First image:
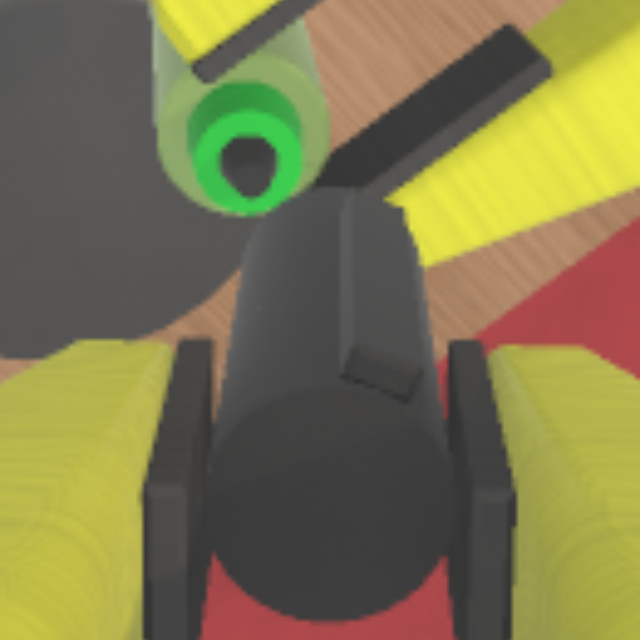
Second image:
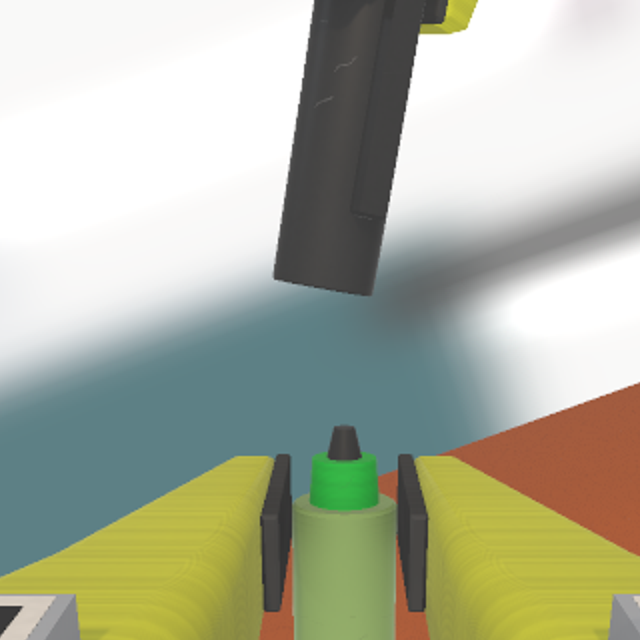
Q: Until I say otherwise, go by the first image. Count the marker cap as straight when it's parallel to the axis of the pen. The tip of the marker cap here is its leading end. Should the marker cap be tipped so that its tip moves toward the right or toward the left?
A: Its tip should move toward the left.

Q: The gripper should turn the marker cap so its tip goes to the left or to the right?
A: So the tip goes to the left.

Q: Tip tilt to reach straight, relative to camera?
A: 9° toward the camera.

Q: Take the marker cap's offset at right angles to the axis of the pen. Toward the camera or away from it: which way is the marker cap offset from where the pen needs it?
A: Away

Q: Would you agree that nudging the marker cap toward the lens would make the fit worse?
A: No

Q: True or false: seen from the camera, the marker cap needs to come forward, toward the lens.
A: True

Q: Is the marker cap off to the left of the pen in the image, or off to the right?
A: It's off to the right.

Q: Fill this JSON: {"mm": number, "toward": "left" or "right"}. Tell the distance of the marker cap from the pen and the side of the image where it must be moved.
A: {"mm": 5.4, "toward": "left"}
